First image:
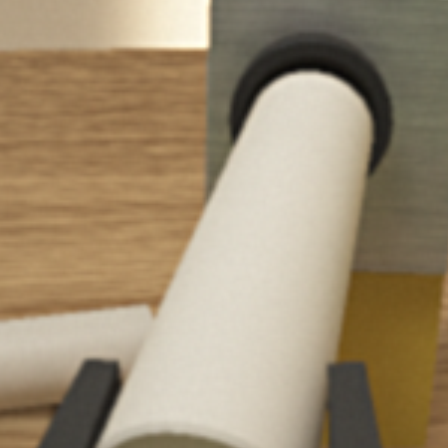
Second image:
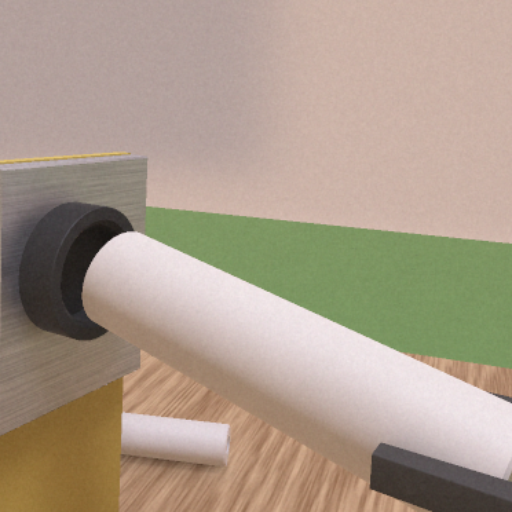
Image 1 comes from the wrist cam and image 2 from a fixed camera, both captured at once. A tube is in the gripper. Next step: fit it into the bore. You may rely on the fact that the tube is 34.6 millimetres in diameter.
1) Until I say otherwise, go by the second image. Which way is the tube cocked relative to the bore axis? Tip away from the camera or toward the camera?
Away
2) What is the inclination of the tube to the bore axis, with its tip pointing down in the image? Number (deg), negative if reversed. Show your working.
Tip at (120, 278)
50 mm back along its center line: (230, 335)
If it were straight, that would be at (244, 305)
The difference has a component of 32.7 px down in the image
At about 3.24 px/mm, that's 32.7 / 3.24 = 10.1 mm
Its rear end leans asin(10.1 / 50) = 12° that way, so its tip points up in the image
Answer: -12
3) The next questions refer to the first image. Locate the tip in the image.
(311, 130)
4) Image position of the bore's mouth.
(311, 121)
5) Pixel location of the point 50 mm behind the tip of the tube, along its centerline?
(283, 219)
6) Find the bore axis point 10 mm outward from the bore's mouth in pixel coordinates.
(311, 130)
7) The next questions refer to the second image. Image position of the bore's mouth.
(98, 273)
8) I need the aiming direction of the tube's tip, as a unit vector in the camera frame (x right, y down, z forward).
[-0.76, -0.28, 0.58]
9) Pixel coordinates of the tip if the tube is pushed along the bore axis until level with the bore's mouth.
(98, 273)
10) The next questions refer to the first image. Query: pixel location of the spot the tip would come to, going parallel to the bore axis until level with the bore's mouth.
(311, 121)
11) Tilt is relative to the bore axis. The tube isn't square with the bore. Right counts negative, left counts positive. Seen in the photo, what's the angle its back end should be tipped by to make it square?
-7°
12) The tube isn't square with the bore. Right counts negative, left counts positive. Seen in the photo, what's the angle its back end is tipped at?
7°
